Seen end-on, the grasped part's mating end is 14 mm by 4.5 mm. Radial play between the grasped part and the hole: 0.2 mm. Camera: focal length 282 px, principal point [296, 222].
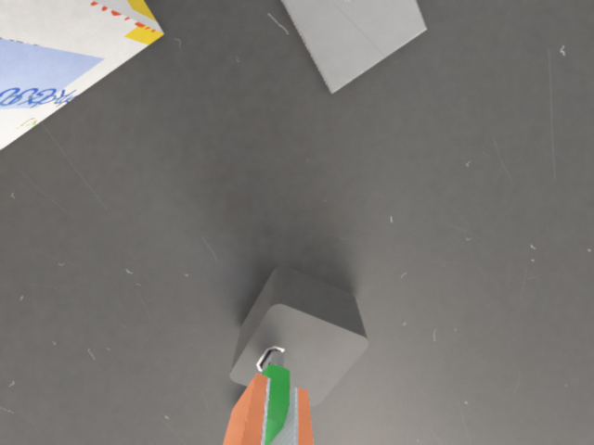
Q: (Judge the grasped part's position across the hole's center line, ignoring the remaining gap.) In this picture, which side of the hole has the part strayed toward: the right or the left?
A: It has strayed toward the right.
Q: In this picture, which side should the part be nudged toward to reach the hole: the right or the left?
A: It should be nudged toward the left.
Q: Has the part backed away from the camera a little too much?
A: No
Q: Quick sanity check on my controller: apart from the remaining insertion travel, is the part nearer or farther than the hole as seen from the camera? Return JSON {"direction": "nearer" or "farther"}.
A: {"direction": "nearer"}
